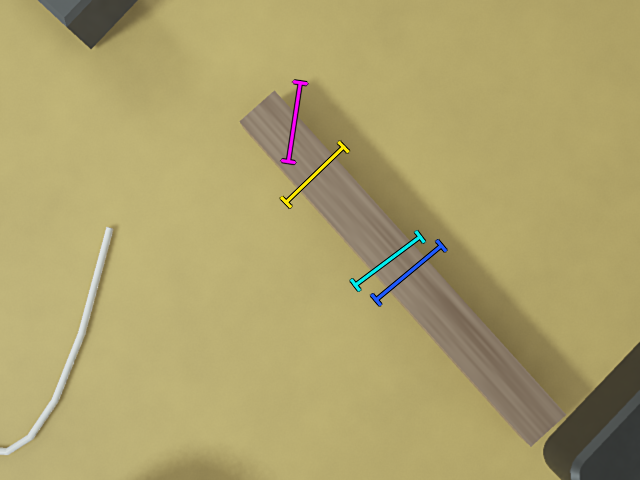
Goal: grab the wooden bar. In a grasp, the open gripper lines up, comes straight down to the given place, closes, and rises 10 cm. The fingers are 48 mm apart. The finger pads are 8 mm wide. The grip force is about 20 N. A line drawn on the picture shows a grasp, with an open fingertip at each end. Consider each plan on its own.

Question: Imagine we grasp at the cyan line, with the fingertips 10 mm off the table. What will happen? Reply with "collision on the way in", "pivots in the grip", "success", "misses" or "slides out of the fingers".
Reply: success

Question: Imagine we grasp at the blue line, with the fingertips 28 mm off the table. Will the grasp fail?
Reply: Yes

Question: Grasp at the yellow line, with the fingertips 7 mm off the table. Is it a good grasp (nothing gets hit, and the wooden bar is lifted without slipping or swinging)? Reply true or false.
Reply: true
